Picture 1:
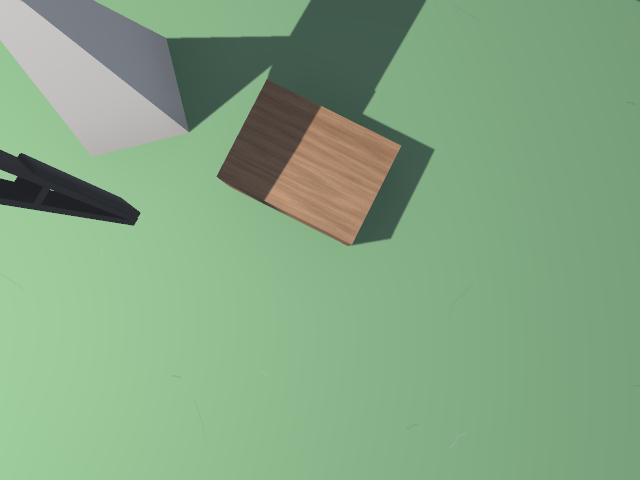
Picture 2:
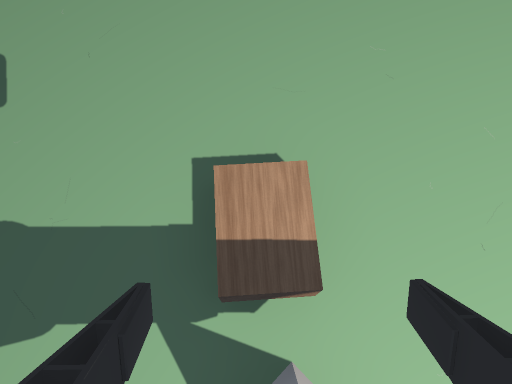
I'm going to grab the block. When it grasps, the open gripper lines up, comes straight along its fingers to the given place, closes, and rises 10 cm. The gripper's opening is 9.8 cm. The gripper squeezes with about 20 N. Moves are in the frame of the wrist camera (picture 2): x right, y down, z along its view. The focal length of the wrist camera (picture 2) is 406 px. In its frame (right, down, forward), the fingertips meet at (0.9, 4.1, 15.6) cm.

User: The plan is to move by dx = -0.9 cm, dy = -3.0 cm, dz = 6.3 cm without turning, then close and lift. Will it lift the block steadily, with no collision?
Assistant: Yes.
